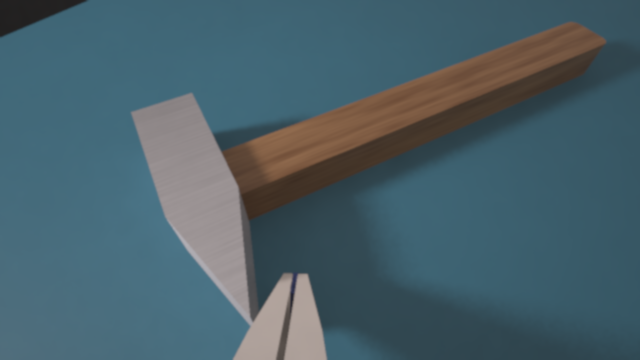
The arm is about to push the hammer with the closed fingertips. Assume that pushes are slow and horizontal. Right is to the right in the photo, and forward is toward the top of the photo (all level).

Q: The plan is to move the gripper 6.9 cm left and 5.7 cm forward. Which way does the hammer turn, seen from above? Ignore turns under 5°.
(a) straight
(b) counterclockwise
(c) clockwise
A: c

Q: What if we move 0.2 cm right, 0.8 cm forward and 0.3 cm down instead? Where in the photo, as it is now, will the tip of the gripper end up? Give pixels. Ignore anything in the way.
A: [302, 273]

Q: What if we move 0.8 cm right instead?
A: [316, 290]
